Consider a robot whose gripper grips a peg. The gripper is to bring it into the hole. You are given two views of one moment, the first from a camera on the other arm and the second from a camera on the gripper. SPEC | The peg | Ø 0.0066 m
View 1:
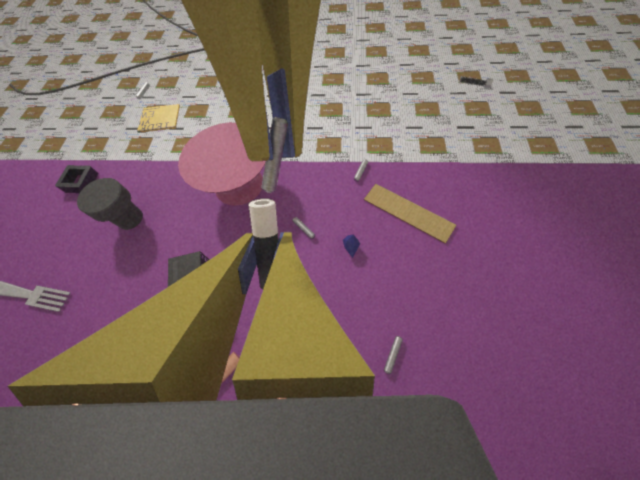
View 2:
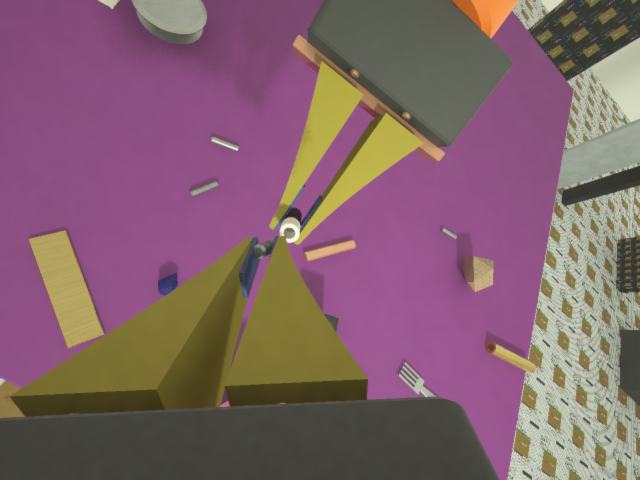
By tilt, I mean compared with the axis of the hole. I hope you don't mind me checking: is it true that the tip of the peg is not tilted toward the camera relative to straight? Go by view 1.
Yes
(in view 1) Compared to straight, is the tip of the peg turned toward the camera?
No
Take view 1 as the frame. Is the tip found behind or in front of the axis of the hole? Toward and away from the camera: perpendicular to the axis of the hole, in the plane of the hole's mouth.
Behind
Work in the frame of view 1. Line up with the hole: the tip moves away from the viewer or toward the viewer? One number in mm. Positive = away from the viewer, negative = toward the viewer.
-5.5
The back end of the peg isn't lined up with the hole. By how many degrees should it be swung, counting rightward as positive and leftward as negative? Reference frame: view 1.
-14.2°
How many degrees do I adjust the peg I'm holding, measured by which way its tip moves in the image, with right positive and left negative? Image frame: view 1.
14.2°
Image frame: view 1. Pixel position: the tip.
[268, 191]
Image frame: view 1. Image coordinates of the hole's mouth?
[262, 202]
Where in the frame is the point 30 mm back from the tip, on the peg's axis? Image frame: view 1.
[280, 119]
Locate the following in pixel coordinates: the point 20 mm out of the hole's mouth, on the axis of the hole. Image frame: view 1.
[256, 154]
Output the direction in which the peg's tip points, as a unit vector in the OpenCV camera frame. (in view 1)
[-0.24, 0.87, 0.43]
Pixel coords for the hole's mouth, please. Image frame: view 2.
[289, 233]
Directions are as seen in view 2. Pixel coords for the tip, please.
[279, 241]
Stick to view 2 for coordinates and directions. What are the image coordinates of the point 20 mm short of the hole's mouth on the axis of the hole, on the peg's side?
[286, 245]
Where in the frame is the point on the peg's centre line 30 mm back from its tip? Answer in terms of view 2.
[258, 252]
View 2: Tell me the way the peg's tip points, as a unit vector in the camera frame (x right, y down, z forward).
[0.16, -0.14, 0.98]
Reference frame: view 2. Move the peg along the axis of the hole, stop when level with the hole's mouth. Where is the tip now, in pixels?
[280, 239]
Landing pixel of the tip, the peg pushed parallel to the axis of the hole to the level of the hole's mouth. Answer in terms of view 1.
[269, 198]
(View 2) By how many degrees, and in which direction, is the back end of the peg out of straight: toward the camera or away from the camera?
6.4°, toward the camera
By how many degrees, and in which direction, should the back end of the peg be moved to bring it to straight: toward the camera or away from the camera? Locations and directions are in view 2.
6.4°, away from the camera
